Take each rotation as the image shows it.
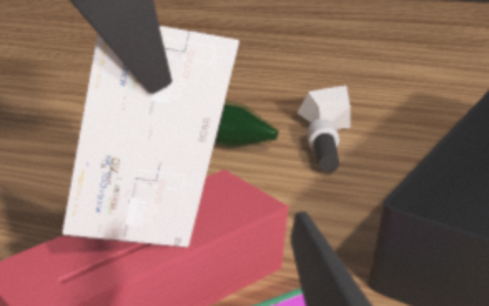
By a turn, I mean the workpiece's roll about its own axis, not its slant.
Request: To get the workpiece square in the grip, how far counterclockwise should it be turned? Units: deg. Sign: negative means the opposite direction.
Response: 2
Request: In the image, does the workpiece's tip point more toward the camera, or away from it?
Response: away
